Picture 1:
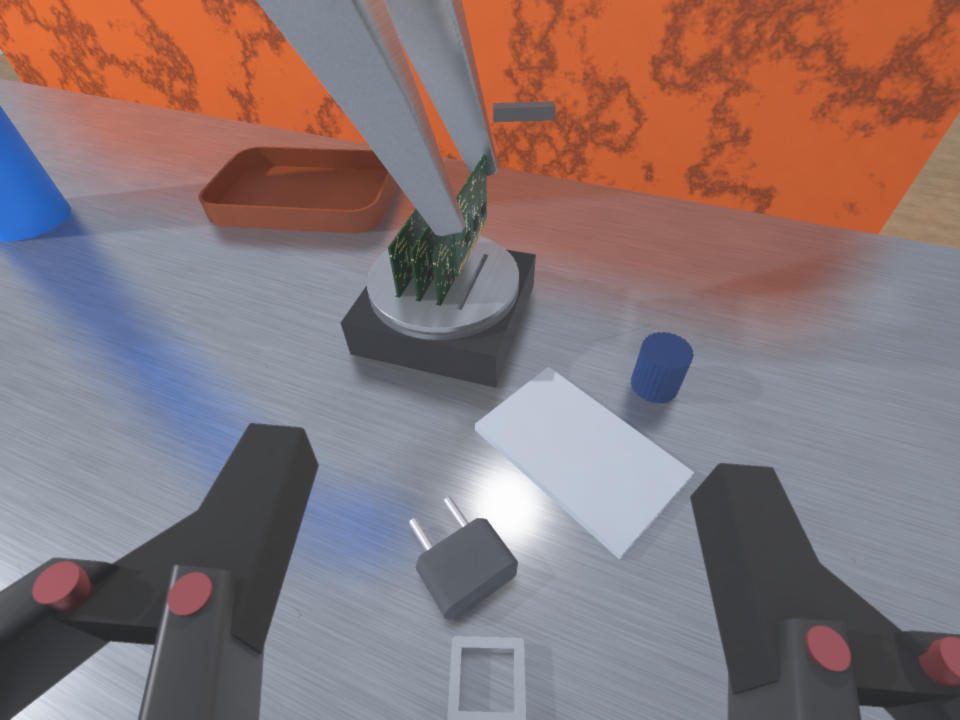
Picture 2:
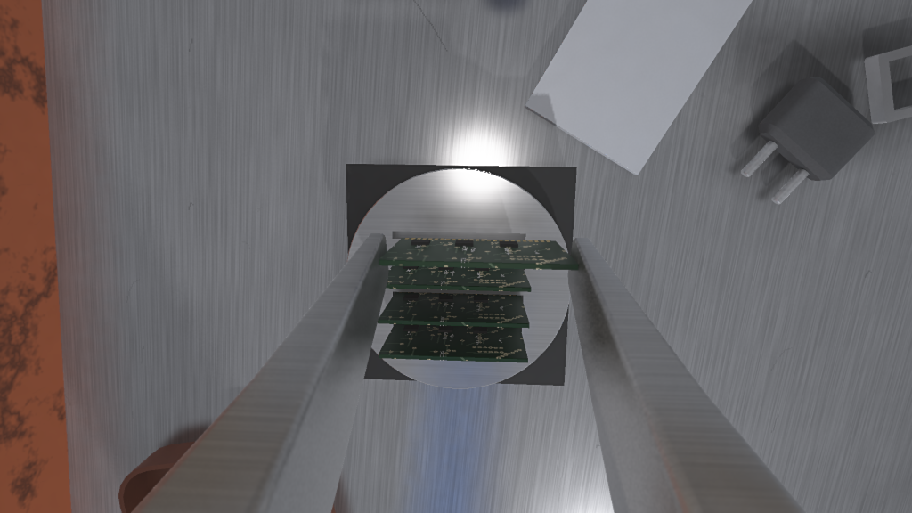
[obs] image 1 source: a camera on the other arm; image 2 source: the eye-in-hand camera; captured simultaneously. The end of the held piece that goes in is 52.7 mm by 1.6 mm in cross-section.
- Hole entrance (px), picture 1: (473, 280)
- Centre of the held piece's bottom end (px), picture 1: (471, 247)
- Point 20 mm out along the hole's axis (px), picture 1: (472, 253)
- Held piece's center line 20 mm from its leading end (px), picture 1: (470, 216)
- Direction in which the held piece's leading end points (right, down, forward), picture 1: [0.02, 0.66, 0.75]
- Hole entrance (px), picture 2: (458, 236)
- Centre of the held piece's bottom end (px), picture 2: (478, 241)
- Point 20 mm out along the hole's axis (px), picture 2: (456, 243)
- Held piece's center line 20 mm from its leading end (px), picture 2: (478, 251)
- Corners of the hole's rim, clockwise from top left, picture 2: (392, 230), (525, 233), (525, 241), (392, 238)
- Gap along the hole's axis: 30.1 mm
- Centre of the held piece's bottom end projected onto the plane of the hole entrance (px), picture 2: (478, 230)
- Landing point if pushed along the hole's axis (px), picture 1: (473, 289)
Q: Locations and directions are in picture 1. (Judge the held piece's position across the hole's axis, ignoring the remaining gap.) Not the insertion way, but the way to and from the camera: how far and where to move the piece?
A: 8.5 mm farther from the camera
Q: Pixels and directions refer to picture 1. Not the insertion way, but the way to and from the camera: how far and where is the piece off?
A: 8.5 mm too close to the camera
